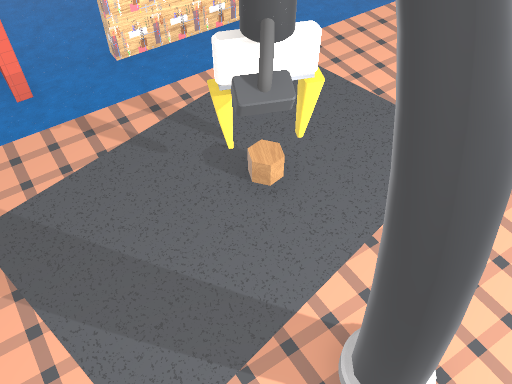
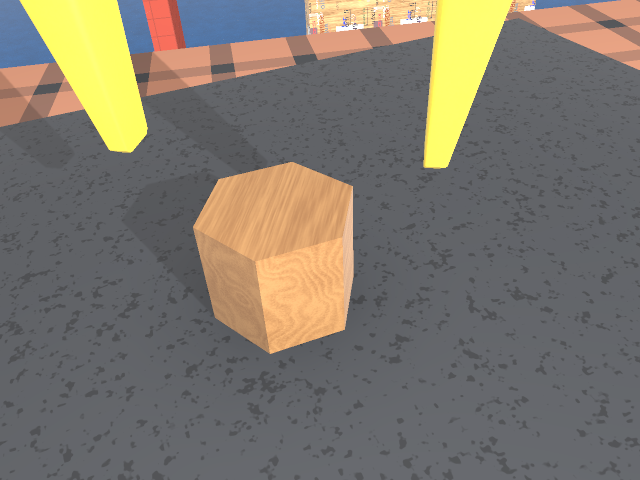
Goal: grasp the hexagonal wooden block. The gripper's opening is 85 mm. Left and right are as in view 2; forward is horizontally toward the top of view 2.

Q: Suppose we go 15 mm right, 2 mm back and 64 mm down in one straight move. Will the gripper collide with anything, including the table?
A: Yes
